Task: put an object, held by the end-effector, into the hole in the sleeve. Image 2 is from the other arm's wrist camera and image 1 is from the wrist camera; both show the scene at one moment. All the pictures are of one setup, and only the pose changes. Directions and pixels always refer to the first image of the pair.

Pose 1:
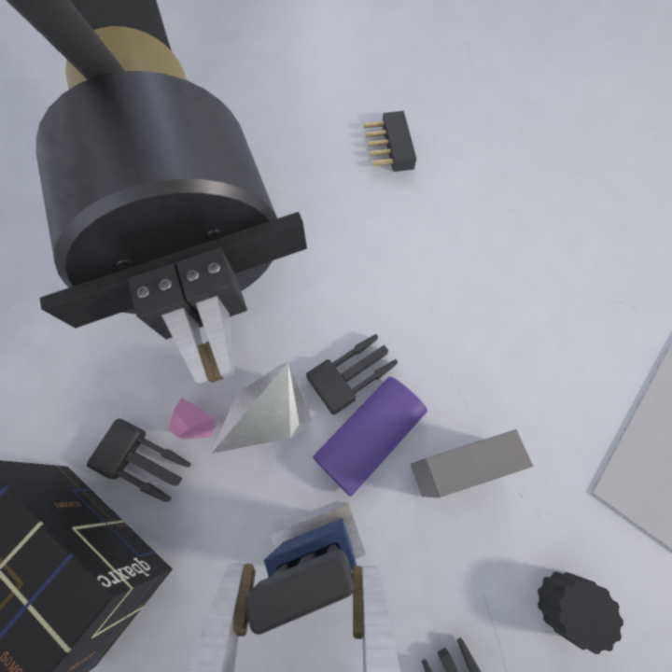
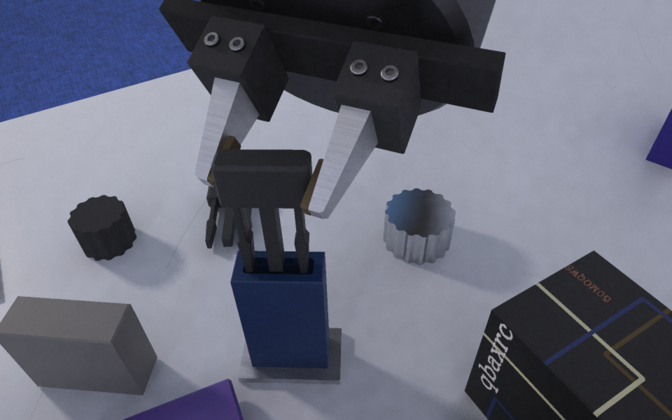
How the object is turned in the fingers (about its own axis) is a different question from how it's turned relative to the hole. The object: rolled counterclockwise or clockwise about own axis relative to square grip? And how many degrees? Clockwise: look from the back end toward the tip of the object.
21 deg counterclockwise
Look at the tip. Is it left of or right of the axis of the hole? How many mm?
0.3 mm right
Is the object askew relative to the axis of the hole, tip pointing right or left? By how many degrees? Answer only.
0 deg
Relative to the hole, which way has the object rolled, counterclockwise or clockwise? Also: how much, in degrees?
0 deg
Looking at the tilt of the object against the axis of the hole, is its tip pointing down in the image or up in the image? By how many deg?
0 deg
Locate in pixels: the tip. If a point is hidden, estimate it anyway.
(311, 563)
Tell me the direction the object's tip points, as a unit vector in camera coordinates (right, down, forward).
[0.01, 0.36, 0.93]
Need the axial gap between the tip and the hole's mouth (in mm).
0.1

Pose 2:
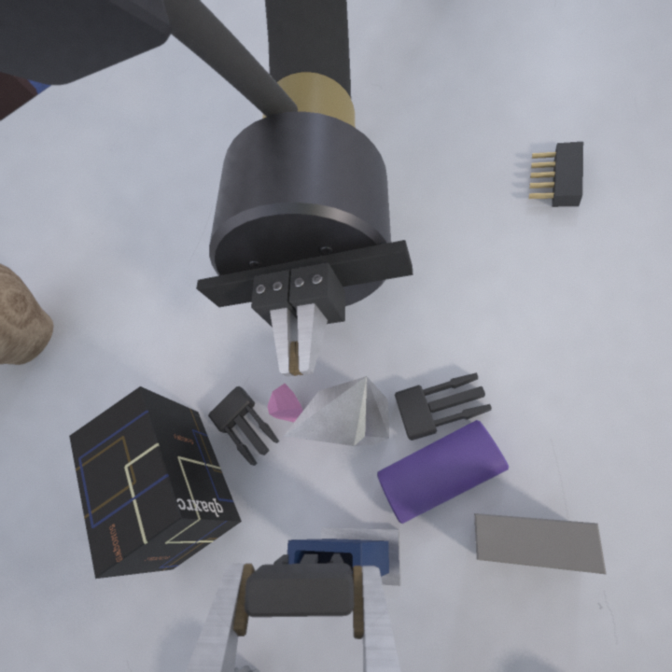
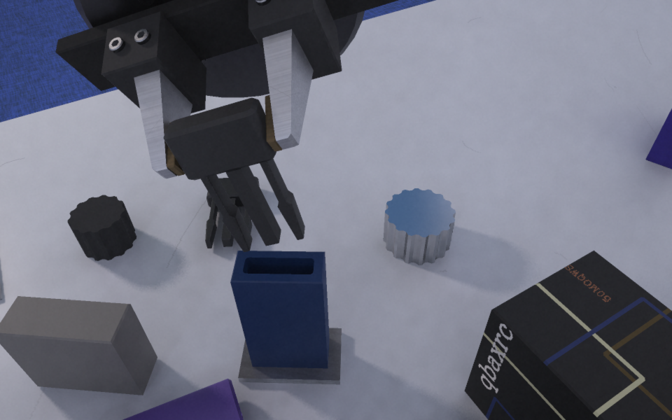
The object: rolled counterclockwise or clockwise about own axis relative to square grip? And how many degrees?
2 deg counterclockwise
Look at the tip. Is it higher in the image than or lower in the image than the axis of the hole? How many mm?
0.0 mm
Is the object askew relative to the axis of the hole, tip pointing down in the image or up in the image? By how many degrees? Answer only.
8 deg up
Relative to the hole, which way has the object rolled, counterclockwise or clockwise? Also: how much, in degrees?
2 deg counterclockwise
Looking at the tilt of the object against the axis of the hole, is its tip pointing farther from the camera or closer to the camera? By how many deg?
16 deg farther
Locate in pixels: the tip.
(311, 563)
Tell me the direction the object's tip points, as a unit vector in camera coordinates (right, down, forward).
[0.01, 0.36, 0.93]
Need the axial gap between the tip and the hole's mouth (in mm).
12.2

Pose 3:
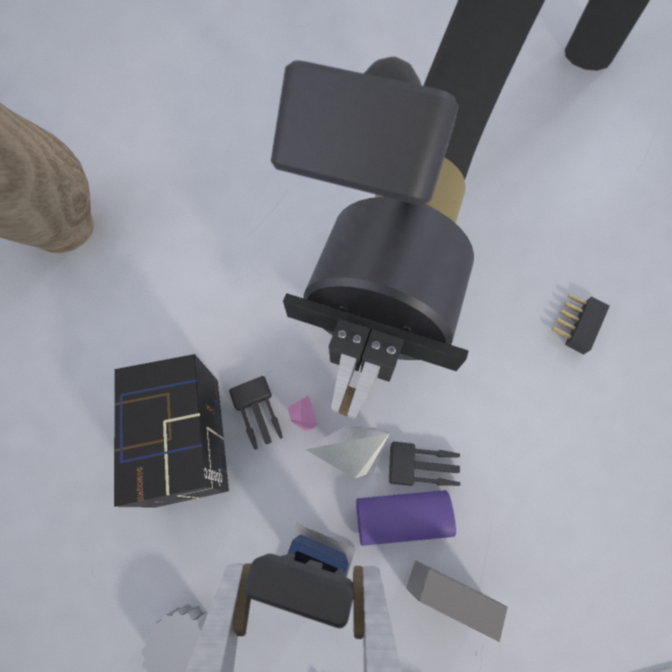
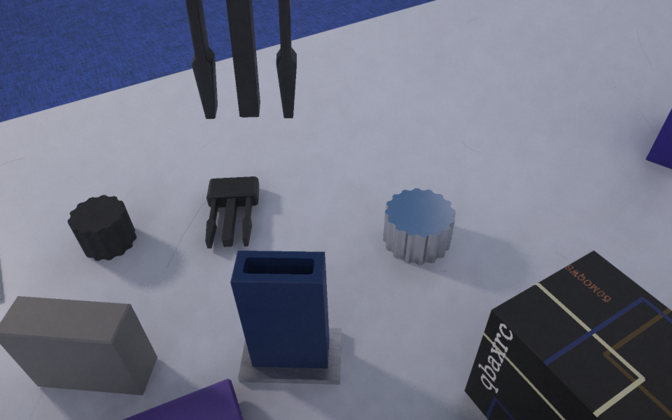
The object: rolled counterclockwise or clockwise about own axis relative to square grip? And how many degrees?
14 deg clockwise
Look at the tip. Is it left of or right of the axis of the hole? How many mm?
1.8 mm right
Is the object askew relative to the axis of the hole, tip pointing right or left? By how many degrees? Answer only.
3 deg right
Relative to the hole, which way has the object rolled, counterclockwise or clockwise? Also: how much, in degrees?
6 deg counterclockwise
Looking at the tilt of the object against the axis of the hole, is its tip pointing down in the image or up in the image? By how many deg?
1 deg down
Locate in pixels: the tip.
(314, 571)
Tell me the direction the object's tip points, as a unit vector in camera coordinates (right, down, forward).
[0.04, 0.42, 0.91]
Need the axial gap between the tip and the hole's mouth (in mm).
59.8

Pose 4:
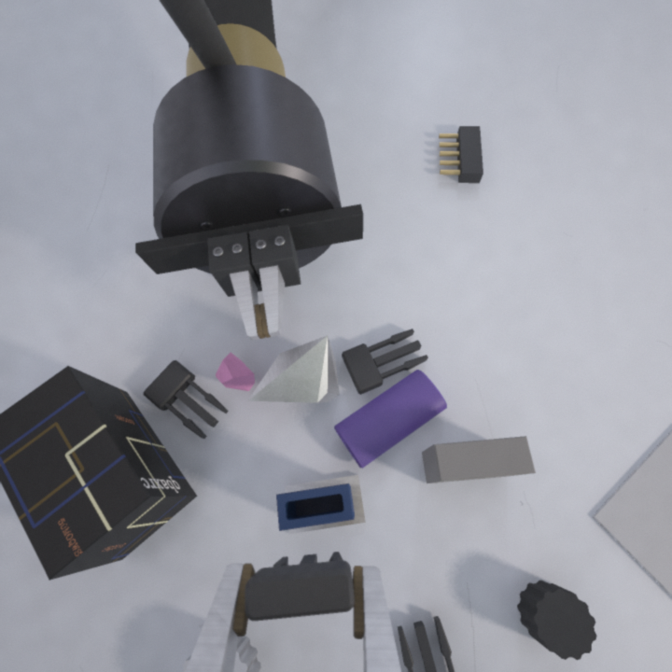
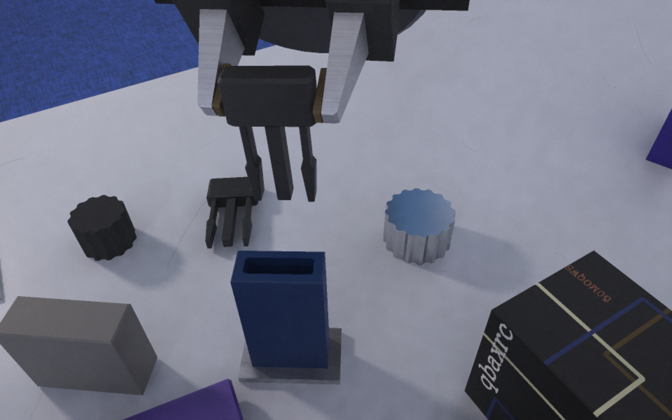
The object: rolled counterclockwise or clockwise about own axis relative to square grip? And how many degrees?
6 deg counterclockwise
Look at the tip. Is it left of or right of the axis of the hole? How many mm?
0.6 mm right
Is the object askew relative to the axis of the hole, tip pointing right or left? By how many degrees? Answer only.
2 deg left
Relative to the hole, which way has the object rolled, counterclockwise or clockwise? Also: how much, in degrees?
3 deg clockwise
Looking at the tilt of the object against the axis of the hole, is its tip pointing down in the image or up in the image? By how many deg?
0 deg
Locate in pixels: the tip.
(311, 563)
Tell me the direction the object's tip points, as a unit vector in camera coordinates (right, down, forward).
[0.01, 0.36, 0.93]
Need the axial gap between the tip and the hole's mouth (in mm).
14.4

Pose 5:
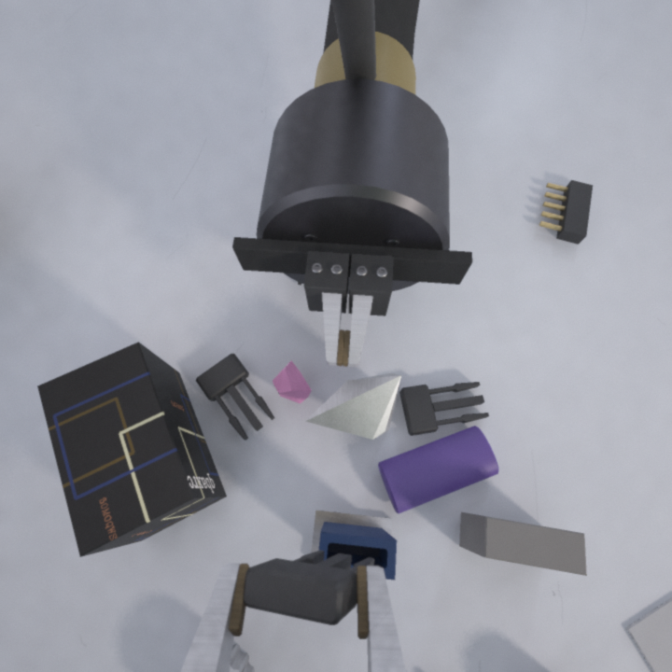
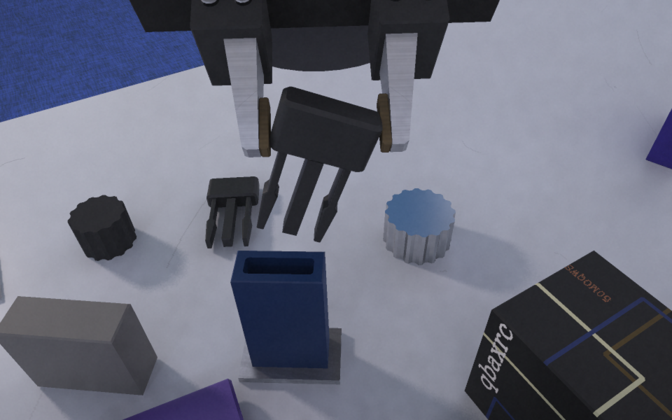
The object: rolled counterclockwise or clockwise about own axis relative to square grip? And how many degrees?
4 deg clockwise
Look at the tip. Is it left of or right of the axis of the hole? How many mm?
4.7 mm left
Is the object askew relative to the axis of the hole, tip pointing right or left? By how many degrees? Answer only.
19 deg right
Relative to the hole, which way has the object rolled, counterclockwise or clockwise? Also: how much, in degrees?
1 deg counterclockwise
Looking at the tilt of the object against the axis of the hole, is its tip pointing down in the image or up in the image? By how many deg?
0 deg
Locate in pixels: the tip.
(345, 563)
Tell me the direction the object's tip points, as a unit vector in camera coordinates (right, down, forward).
[0.32, 0.33, 0.89]
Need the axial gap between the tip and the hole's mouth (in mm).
16.1

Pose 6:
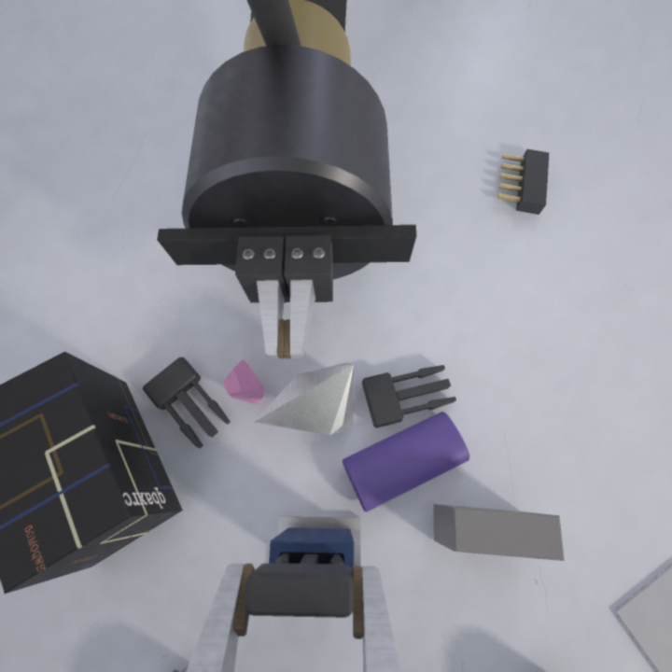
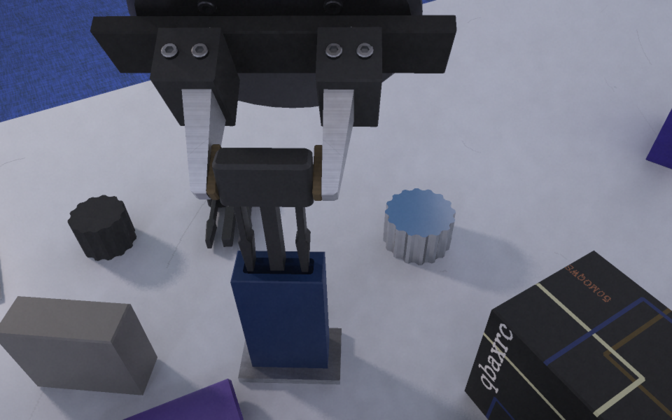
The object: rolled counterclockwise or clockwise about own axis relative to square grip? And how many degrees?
0 deg
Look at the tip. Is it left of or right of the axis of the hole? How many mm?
0.0 mm
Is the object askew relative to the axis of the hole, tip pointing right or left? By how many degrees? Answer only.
0 deg
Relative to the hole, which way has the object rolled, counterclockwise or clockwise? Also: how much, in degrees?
0 deg
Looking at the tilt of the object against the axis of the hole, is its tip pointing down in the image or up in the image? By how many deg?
0 deg
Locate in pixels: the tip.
(311, 563)
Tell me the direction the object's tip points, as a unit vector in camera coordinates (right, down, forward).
[0.01, 0.36, 0.93]
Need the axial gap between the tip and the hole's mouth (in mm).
0.7
